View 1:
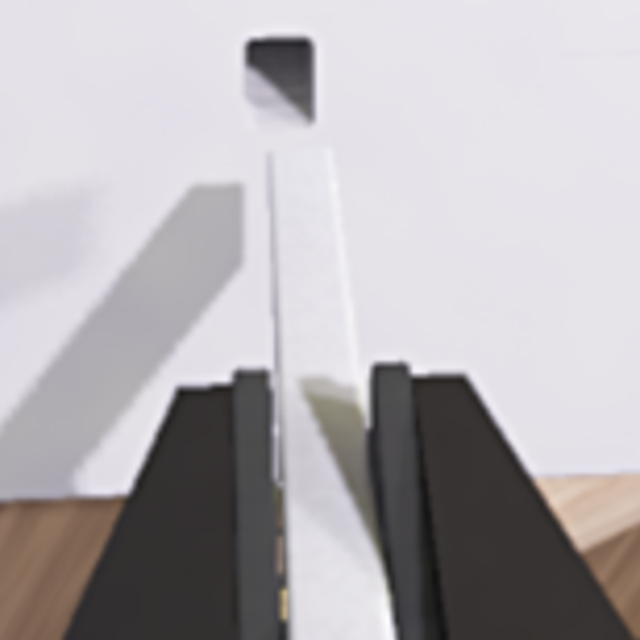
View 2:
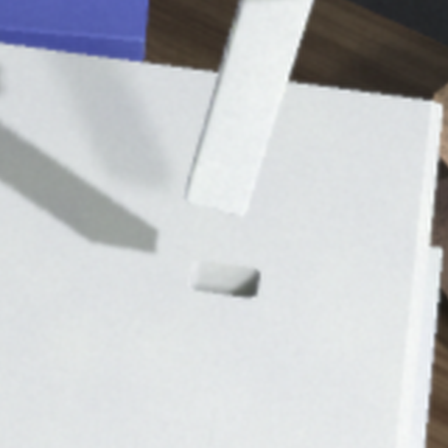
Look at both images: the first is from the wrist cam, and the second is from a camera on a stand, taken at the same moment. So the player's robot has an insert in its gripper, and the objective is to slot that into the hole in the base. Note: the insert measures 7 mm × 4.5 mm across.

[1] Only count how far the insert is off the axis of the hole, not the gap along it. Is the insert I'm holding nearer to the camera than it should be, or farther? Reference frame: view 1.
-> It's farther than it should be.

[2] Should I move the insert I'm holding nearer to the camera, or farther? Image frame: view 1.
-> I should move it nearer.

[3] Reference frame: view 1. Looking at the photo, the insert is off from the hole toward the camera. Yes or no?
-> No

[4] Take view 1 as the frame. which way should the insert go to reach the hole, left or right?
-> left

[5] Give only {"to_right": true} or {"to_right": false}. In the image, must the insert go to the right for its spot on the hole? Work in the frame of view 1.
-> {"to_right": false}

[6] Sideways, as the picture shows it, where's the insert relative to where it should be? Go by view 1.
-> Too far right

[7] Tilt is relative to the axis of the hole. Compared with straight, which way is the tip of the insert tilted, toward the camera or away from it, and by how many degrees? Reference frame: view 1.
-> Away from the camera, 8.0°
